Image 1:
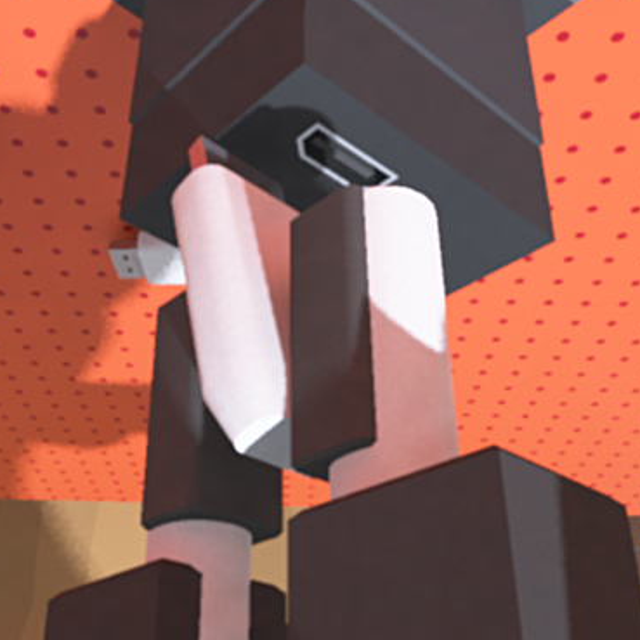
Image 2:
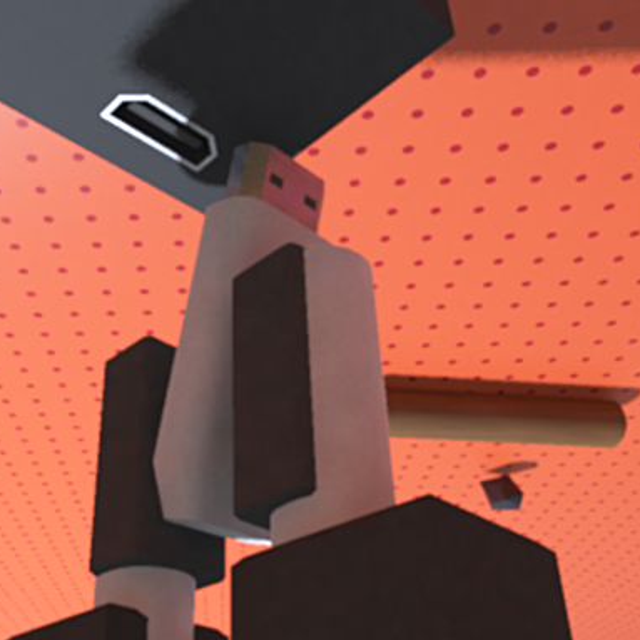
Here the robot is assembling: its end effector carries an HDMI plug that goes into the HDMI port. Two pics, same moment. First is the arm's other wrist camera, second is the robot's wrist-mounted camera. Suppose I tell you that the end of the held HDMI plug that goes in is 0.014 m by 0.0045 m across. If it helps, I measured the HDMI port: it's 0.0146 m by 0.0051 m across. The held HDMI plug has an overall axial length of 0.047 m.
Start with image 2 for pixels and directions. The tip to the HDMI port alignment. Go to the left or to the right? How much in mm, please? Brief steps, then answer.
Tip at x=286, y=166, HDMI port at x=166, y=130
Gap along the axis ≈ 4.2 mm
Pushed straight in, it lands at x=284, y=142
Its miss has a component of 118.3 px to the right
Scale that way ≈ 7.74 px/mm
Offset = 118.3 / 7.74 = 15.3 mm
Answer: 15.3 mm left
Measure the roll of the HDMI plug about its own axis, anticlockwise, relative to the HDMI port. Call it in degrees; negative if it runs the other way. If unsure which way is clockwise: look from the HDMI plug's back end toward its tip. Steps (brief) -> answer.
Across its tip, its midline runs from x=247, y=140 to x=322, y=191
Matched to the HDMI port, that would run from x=246, y=141 to x=323, y=190
So it's rolled about 1° clockwise
Answer: -1
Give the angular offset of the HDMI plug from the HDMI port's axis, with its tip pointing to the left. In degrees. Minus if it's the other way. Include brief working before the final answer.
Tip at x=286, y=166
30 mm back along its center line: x=245, y=388
If it were straight, that would be at x=300, y=369
The difference has a component of 53.2 px to the left
At about 8.64 px/mm, that's 53.2 / 8.64 = 6.2 mm
Its back end leans asin(6.2 / 30) = 12° that way, so its tip points to the right
Answer: -12
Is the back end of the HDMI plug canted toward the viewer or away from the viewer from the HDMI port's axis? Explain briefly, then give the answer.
If it were straight, the HDMI plug would be seen about 47° from end-on
It's seen about 60° from end-on
Its back end leans 60 - 47 = 13° away from the viewer, so its tip points toward the viewer
Answer: away
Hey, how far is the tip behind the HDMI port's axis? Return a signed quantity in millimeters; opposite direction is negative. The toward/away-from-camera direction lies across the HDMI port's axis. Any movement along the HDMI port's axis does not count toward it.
3.0
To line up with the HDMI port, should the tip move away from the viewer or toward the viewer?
toward
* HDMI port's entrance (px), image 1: x=343, y=162
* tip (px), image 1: x=231, y=171
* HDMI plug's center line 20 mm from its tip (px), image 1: x=254, y=268
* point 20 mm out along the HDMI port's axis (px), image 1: x=344, y=280
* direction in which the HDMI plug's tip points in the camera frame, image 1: [-0.16, -0.72, 0.67]
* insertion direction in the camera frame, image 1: [0.04, -0.87, 0.50]
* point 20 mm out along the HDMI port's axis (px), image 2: x=164, y=256
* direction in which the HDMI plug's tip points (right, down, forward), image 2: [0.19, -0.95, 0.25]
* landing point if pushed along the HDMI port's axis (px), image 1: x=232, y=147
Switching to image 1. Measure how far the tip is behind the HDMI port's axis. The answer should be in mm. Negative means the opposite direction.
-2.5
